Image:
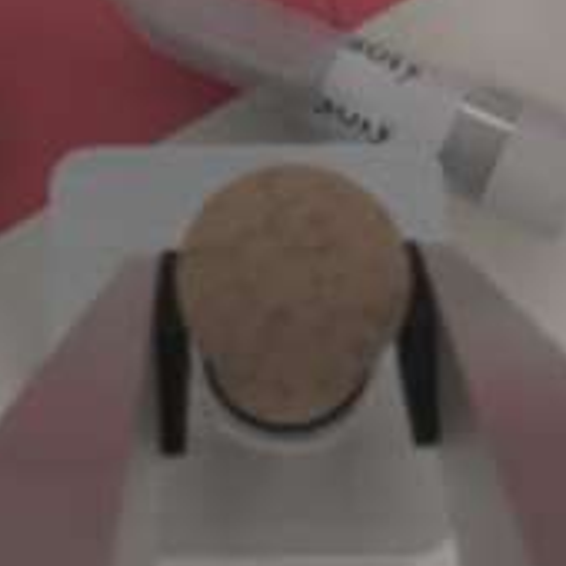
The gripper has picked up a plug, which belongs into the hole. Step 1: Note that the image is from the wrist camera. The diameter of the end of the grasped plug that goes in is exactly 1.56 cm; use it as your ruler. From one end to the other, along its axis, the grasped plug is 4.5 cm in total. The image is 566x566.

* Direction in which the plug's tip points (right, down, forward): [0.01, 0.24, 0.97]
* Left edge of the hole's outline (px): (200, 346)
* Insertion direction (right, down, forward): [0.02, 0.27, 0.96]
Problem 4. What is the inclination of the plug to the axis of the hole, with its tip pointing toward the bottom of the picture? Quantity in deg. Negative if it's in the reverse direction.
-2
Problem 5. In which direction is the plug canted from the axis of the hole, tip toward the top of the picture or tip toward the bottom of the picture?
Up
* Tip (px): (287, 344)
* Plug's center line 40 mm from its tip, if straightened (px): (289, 266)
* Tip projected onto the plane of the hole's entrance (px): (286, 345)
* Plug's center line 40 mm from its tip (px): (292, 286)
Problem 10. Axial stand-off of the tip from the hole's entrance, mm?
Hard to tell when looking along the axis: about 0 to 10 mm. A side view would settle it.
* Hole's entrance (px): (287, 346)
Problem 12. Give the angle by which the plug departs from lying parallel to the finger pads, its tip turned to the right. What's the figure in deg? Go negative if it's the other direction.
0
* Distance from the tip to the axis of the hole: 0.1 mm
